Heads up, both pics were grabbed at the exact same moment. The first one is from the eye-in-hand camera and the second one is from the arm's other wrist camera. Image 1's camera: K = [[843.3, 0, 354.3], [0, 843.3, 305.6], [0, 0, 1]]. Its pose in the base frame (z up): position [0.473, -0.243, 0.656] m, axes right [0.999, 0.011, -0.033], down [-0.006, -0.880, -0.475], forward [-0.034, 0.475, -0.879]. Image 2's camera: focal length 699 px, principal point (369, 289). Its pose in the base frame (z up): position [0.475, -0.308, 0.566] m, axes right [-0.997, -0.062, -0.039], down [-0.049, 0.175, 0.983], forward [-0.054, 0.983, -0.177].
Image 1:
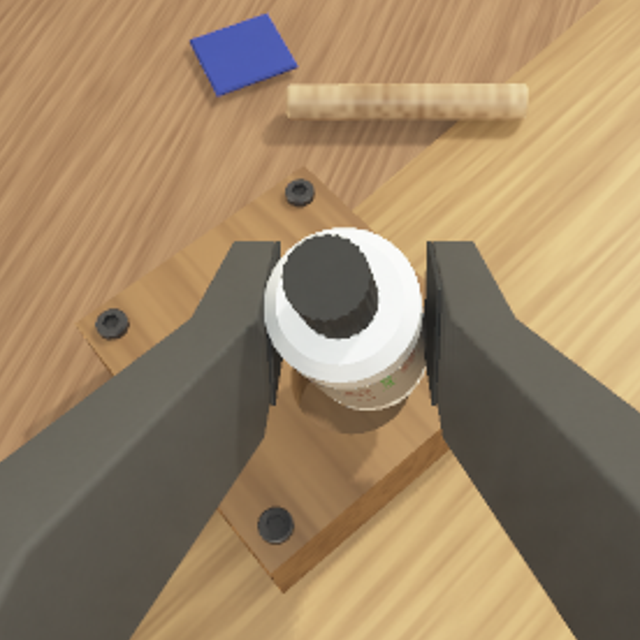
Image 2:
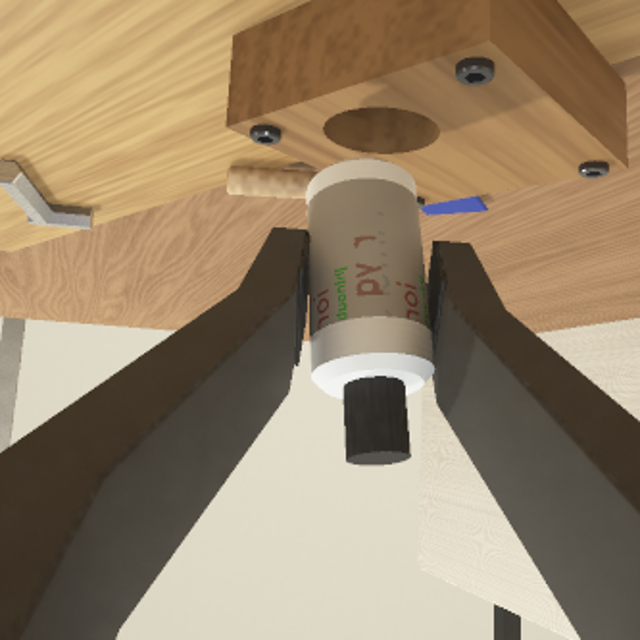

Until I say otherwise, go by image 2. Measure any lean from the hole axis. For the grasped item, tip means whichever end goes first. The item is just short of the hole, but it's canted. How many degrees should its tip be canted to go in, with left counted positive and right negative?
-5°

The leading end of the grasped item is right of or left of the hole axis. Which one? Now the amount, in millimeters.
3.6 mm left

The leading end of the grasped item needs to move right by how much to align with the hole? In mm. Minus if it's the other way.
3.6

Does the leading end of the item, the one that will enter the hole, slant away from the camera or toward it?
away
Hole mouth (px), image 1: (351, 376)
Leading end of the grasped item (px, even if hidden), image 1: (369, 352)
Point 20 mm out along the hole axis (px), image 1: (347, 327)
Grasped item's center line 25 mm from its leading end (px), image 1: (353, 323)
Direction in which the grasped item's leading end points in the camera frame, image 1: [0.11, 0.22, 0.97]
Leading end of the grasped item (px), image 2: (360, 183)
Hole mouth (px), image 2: (381, 132)
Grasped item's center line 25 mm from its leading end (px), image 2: (368, 302)
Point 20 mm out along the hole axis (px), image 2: (377, 232)
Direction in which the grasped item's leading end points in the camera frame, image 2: [-0.06, -0.90, 0.43]
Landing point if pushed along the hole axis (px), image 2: (363, 131)
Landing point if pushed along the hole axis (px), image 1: (370, 376)

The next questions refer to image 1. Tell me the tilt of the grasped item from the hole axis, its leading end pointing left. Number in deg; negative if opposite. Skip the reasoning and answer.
-6

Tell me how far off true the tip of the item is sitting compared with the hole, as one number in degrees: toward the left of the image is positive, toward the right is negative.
-6°

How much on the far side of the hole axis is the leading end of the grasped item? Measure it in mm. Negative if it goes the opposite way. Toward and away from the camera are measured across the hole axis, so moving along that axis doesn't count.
-0.2
